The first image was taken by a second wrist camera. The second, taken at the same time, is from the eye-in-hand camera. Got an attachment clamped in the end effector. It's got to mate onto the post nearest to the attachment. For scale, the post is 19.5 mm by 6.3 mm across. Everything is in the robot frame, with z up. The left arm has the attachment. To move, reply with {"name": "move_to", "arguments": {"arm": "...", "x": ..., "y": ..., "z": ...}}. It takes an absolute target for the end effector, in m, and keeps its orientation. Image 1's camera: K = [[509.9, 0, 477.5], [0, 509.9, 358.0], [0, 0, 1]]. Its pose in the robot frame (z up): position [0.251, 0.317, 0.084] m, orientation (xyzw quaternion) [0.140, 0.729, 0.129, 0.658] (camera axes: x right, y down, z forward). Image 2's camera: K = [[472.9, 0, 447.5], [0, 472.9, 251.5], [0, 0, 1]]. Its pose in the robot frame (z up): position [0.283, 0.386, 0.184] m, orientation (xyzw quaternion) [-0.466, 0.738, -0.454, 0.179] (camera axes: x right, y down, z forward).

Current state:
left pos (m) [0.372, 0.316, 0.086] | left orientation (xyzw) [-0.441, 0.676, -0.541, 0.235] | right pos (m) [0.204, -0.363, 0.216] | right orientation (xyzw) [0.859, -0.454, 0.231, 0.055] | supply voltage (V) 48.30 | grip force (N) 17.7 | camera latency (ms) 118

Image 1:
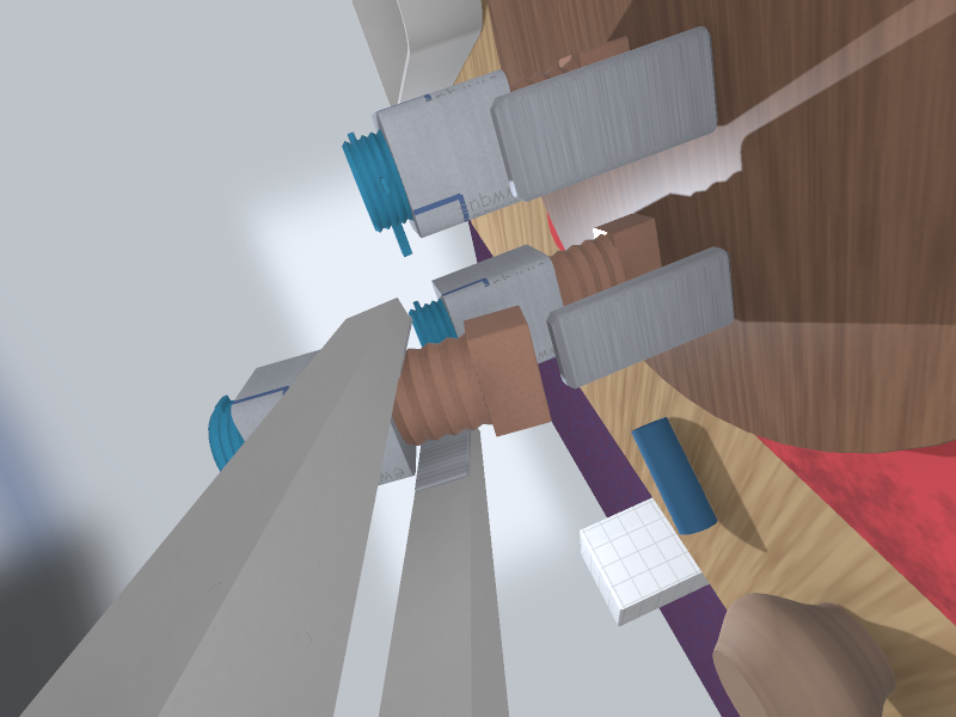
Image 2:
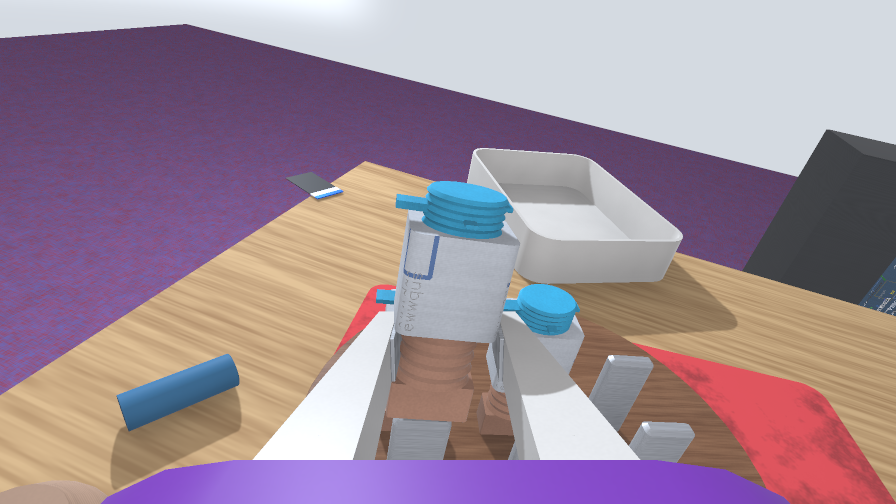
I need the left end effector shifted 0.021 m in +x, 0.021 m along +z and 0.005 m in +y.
{"name": "move_to", "arguments": {"arm": "left", "x": 0.393, "y": 0.321, "z": 0.107}}
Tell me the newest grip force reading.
17.7 N
